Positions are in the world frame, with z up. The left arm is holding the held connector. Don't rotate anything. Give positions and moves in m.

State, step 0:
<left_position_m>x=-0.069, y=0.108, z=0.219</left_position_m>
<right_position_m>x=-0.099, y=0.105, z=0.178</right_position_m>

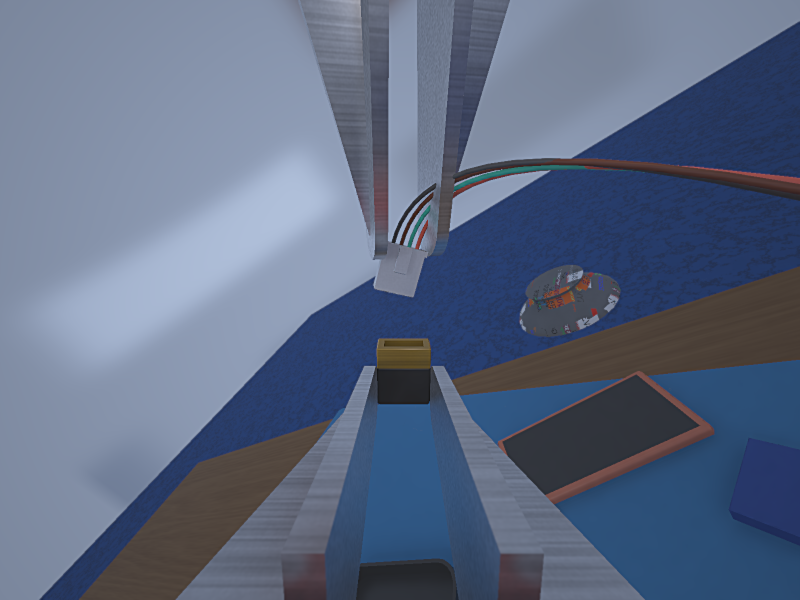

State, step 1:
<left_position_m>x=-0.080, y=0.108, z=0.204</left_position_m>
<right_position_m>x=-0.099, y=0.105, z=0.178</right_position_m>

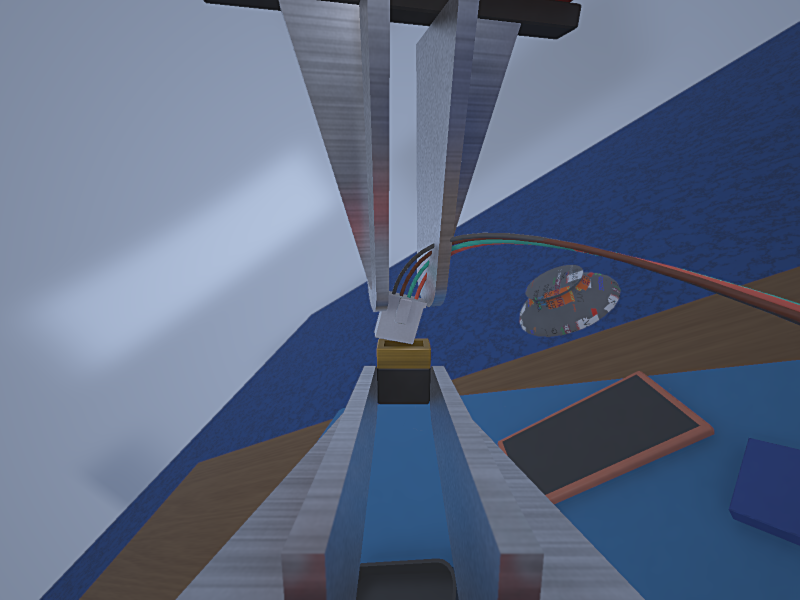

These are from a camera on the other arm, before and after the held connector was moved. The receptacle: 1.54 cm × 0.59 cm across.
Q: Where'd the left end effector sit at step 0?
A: x=-0.069, y=0.108, z=0.219
